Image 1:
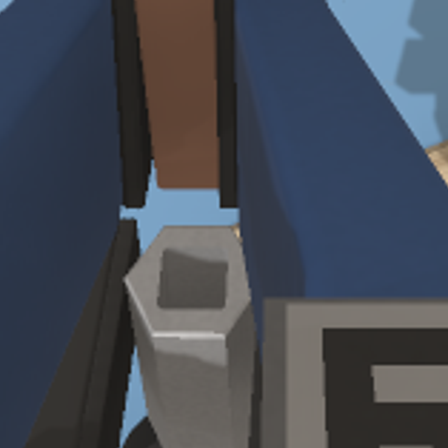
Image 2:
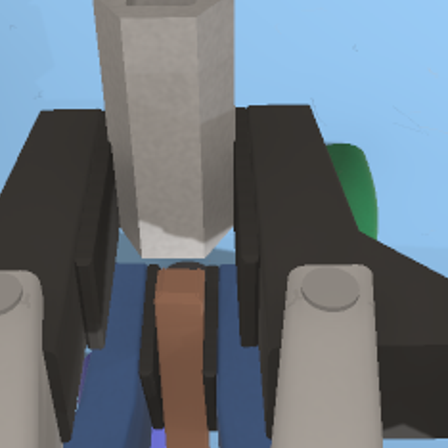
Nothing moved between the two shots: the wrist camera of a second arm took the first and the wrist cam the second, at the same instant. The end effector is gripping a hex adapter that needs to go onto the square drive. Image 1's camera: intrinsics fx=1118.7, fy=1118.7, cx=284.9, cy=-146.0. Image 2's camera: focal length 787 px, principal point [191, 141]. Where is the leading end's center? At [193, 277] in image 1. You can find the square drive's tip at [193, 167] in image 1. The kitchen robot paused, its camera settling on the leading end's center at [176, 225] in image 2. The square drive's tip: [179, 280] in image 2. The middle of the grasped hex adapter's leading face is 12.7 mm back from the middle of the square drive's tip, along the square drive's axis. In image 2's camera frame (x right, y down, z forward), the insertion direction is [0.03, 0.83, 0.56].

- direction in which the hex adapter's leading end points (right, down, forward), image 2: [0.03, 0.83, 0.55]
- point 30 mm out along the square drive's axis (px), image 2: [168, 82]
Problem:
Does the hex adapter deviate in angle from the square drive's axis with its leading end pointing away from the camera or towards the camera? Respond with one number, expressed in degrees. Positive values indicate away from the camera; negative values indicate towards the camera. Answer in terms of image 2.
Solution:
0
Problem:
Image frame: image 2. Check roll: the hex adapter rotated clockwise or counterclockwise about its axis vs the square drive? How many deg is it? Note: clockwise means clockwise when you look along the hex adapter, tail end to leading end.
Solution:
1° counterclockwise
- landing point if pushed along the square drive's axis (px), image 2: [180, 302]
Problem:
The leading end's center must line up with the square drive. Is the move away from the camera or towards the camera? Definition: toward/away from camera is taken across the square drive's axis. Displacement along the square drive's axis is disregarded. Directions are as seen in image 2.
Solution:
away
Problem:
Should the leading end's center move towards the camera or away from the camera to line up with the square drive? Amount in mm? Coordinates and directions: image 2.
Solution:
4 mm away
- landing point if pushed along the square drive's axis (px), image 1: [186, 202]
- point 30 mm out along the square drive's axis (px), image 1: [206, 330]
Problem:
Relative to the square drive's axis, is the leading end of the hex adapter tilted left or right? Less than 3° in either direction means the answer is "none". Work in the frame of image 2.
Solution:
none
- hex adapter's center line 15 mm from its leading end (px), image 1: [201, 352]
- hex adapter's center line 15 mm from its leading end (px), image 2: [170, 118]
